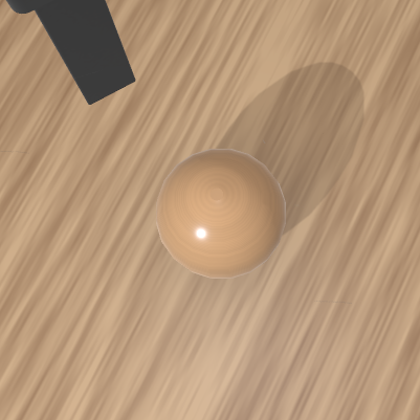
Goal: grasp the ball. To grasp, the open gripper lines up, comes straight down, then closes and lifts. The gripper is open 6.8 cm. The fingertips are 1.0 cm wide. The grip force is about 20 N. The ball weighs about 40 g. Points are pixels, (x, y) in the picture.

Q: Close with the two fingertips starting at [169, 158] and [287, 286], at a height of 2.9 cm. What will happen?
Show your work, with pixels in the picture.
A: Way in: clear.
The fingers overlap it by 2.1 cm from their tips.
Width at the pads: 4.8 cm
Once gripped, the pads press on it about 10° from head-on.
Weight: about 40 g
Center of mass: [221, 213], 0.1 cm horizontally from the middle of where it's gripped
The pads can hold that.
Answer: It's held firmly, and lifts cleanly.
